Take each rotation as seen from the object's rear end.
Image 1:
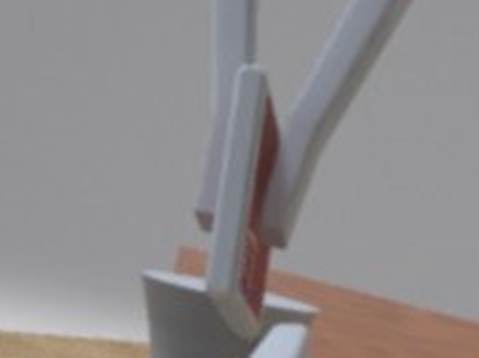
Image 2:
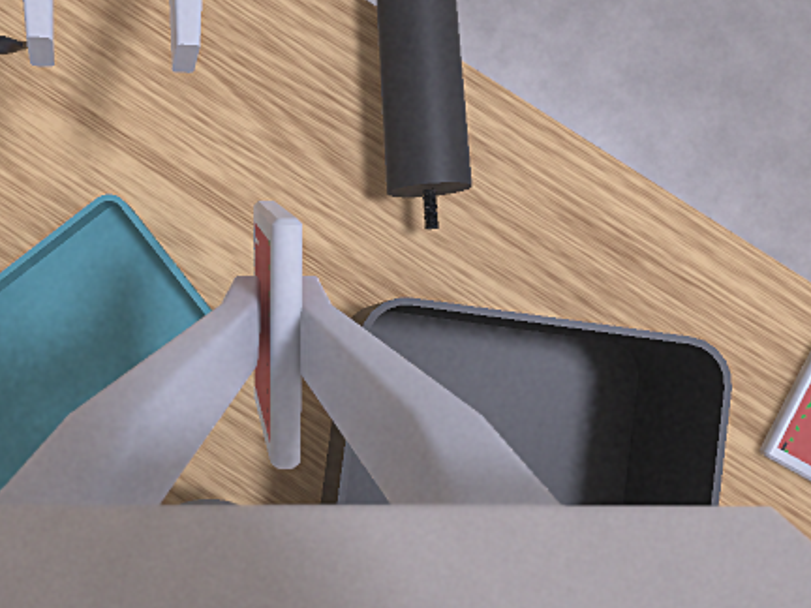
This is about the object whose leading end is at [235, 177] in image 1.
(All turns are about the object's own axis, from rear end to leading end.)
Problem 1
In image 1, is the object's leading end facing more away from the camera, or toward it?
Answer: Toward
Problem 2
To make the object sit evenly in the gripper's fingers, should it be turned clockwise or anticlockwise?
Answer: Anticlockwise
